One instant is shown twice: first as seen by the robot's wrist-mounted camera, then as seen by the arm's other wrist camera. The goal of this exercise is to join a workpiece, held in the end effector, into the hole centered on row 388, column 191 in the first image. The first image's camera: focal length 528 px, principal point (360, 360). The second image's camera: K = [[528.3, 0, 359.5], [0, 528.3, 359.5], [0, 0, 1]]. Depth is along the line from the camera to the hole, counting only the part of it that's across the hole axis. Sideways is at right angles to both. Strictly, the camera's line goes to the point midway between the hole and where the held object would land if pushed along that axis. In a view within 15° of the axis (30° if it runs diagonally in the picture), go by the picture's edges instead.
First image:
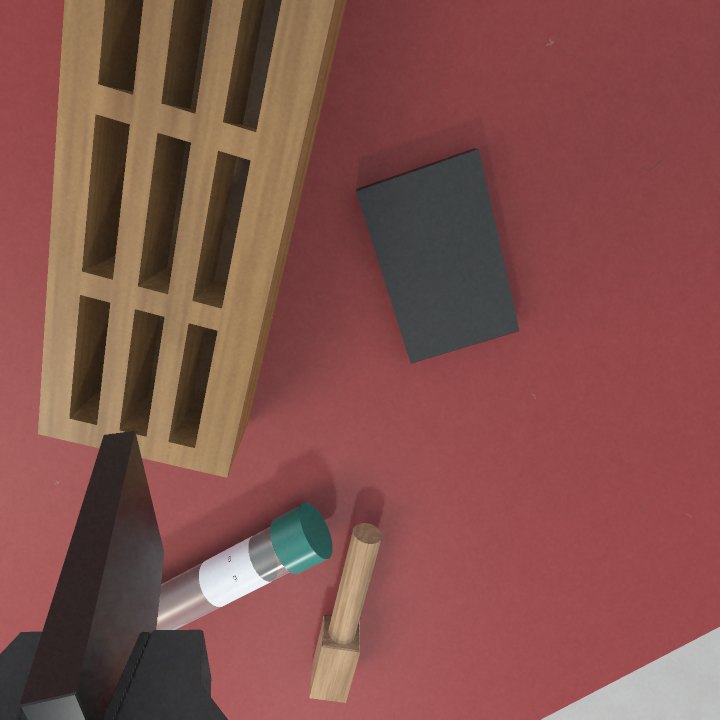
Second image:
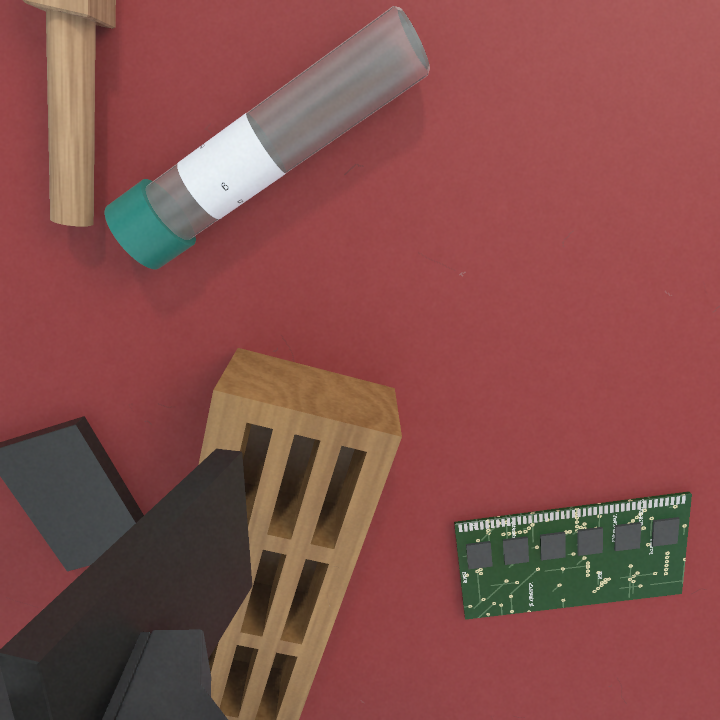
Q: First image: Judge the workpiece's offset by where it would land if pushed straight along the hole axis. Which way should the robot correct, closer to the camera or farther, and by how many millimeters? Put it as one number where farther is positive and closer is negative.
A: -12.0 mm
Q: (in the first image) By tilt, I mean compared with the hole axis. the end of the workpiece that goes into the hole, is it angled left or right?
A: left
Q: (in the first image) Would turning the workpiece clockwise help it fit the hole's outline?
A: Yes.
